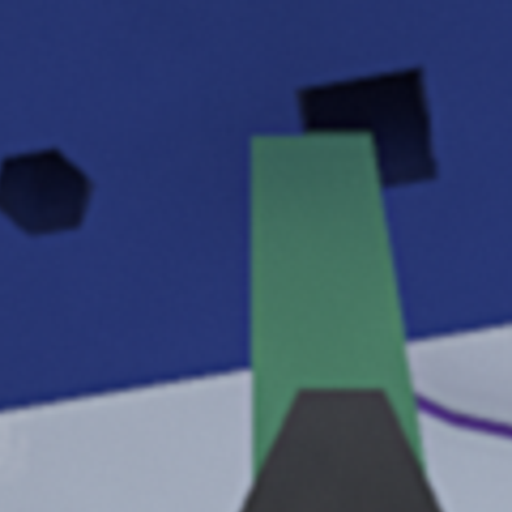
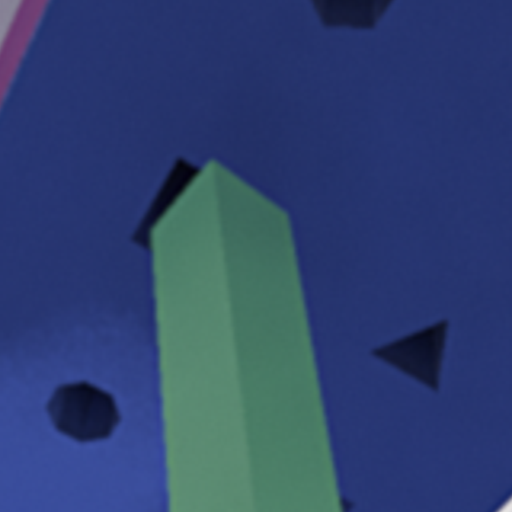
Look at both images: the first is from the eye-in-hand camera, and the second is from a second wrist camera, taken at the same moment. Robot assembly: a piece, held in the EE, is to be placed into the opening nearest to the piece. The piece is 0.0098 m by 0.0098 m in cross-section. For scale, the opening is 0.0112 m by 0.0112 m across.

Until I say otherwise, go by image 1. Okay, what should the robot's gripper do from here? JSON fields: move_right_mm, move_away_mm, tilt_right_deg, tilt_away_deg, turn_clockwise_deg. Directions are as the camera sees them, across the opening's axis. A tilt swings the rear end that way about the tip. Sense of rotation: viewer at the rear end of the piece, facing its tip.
{"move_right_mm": 5.4, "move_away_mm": -0.2, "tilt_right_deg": 0, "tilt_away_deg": 10, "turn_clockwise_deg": -9}
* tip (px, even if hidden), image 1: (312, 189)
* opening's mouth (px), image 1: (368, 135)
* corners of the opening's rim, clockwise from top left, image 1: (294, 89), (423, 65), (438, 179), (316, 200)
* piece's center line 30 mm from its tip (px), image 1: (325, 351)
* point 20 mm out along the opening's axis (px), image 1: (388, 263)
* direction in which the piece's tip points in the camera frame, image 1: [-0.04, -0.56, 0.83]
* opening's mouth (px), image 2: (199, 226)
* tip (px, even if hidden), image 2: (219, 219)
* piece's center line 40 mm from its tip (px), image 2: (253, 500)
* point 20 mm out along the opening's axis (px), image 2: (182, 328)
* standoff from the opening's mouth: 7 mm
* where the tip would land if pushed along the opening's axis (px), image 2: (224, 185)
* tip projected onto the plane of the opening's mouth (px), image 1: (307, 146)
